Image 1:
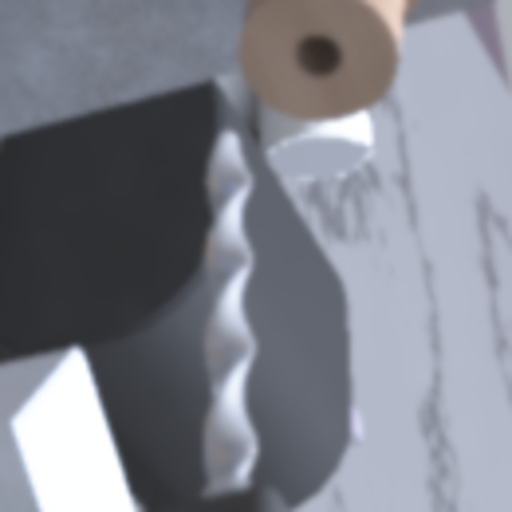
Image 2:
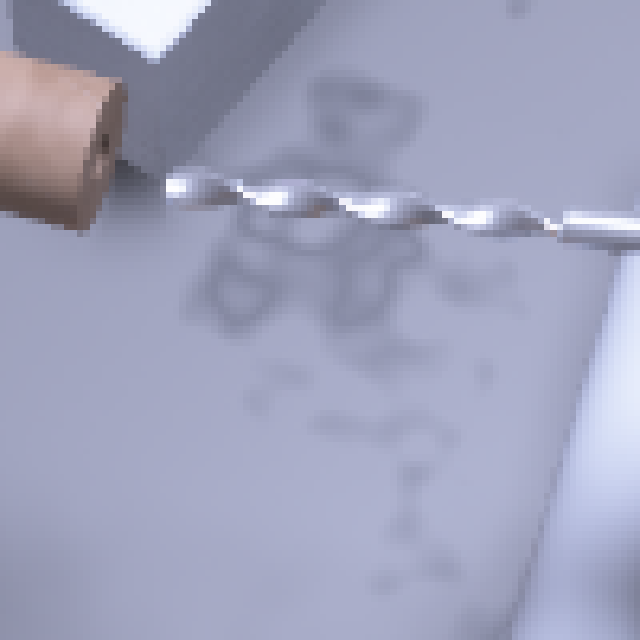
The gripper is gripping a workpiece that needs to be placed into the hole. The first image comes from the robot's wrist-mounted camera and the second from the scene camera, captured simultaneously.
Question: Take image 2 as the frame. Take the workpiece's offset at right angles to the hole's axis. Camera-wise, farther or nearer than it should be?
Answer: Farther
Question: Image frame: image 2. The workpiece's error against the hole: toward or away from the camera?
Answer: Away
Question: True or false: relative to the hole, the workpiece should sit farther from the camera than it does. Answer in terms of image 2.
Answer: False
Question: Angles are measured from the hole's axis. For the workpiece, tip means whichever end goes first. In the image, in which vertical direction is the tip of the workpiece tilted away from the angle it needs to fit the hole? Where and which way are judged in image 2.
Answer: Down
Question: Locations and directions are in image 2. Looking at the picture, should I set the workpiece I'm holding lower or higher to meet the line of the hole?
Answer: higher
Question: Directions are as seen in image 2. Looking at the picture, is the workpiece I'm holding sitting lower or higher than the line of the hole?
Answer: lower
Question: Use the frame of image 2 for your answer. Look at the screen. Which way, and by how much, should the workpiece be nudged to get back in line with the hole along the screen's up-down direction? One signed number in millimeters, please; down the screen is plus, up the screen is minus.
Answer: -1 mm
